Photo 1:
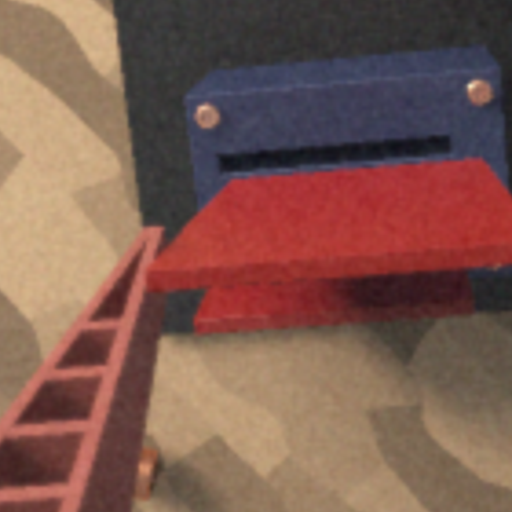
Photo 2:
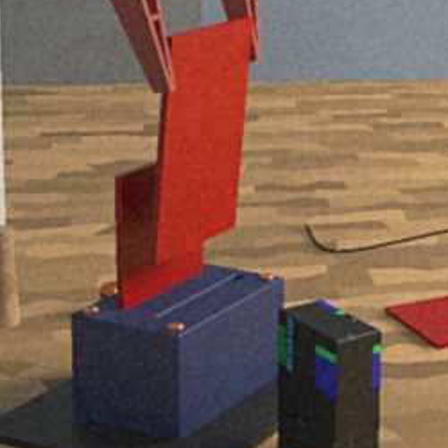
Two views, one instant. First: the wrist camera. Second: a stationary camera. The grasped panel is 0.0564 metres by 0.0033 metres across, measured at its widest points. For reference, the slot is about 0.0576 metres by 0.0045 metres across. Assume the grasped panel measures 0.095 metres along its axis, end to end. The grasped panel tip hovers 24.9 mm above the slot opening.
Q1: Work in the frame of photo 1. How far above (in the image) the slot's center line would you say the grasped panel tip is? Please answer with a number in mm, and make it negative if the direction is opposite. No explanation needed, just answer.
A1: +0.9
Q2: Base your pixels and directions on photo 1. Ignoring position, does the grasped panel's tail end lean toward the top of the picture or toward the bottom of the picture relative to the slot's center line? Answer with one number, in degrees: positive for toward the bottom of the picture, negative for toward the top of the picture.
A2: -6
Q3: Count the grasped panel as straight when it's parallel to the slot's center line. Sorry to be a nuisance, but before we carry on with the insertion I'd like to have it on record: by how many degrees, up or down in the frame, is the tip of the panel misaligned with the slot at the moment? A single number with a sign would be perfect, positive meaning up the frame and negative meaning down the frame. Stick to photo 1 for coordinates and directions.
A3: -6°
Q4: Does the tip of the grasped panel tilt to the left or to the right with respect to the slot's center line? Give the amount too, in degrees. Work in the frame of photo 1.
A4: 0 degrees
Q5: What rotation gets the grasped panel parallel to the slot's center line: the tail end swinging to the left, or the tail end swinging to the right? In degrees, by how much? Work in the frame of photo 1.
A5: 0 degrees
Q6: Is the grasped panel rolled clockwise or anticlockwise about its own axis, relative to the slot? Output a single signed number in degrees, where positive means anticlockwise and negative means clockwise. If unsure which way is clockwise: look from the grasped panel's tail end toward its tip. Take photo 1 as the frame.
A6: 0
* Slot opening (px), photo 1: (334, 155)
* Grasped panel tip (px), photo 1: (356, 176)
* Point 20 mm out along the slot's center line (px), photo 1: (331, 174)
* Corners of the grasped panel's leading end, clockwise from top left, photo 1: (232, 179), (482, 158), (483, 172), (234, 193)
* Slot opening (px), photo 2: (202, 295)
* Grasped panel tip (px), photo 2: (194, 244)
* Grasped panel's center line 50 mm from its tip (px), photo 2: (202, 131)
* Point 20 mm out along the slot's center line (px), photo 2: (202, 251)
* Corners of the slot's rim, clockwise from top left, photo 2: (156, 316), (235, 274), (244, 276), (165, 318)
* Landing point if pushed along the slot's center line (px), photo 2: (194, 300)
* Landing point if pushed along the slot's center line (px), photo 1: (359, 152)
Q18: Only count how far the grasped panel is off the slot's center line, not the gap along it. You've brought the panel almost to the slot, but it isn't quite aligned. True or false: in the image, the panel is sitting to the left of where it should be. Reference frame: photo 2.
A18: True
